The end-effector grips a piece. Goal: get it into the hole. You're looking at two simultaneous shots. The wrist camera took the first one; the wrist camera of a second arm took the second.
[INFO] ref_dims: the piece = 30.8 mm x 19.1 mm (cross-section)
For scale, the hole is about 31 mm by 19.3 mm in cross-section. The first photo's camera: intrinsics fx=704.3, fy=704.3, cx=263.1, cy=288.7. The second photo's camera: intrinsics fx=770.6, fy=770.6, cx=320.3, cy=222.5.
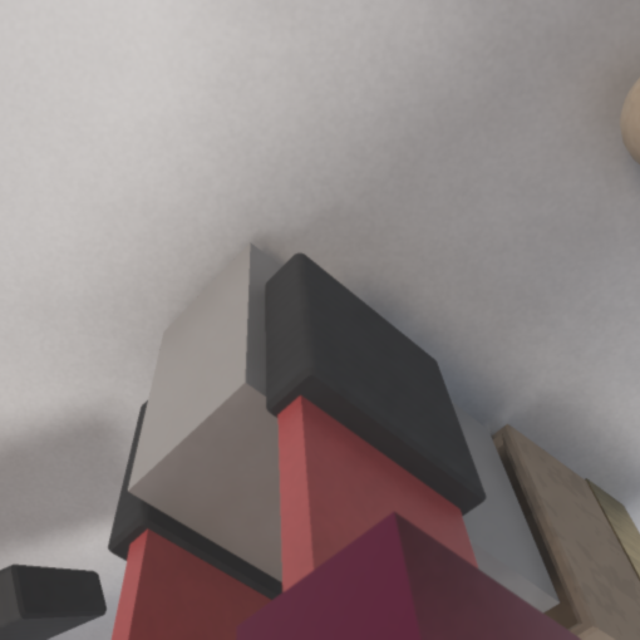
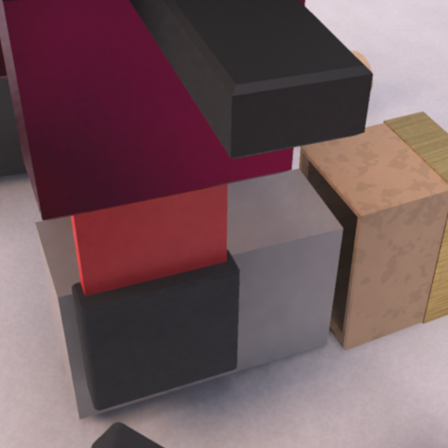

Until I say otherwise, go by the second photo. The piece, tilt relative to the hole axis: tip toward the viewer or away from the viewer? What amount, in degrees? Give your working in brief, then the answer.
If it were straight, the piece would be seen about 67° from end-on
It's seen about 69° from end-on
Its back end leans 69 - 67 = 2° away from the viewer, so its tip points toward the viewer
Answer: Toward, 2°
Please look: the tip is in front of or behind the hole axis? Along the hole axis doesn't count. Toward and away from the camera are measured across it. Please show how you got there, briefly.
The second photo: tip at [313, 258], hole at [322, 249]
The first photo: tip at [465, 540], hole at [477, 555]
Let g be the gap along the axis, d the offset away from the second photo's camera, and s the offset downward in the second photo
s ≈ 1.1 mm
In the second photo it looks 2.2 mm out along the axis: 0.92 g + 0.4 d = 2.2
In the first photo it looks -0.9 mm across the axis (down is positive): -0.97 d + 0.24 s = -0.9
Solving: g = 1.9 mm, d = 1.2 mm
Answer: Behind
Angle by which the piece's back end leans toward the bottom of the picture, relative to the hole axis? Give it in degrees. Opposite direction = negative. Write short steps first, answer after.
Tip at [313, 258]
30 mm back along its center line: [165, 295]
If it were straight, that would be at [168, 303]
The difference has a component of 7.8 px toward the top of the picture
At about 5.46 px/mm, that's 7.8 / 5.46 = 1.4 mm
Its back end leans asin(1.4 / 30) = 3° that way, so its tip points toward the bottom of the picture
Answer: -3
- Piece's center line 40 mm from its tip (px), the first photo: [254, 392]
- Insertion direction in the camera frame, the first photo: [0.78, 0.55, 0.29]
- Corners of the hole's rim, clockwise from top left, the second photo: [304, 159], [354, 218], [339, 335], [296, 275]
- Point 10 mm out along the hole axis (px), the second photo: [276, 263]
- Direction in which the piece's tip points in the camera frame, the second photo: [0.90, -0.21, 0.38]
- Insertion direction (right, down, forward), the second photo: [0.88, -0.26, 0.40]
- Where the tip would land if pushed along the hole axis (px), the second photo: [321, 255]
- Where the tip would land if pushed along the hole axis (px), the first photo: [475, 546]
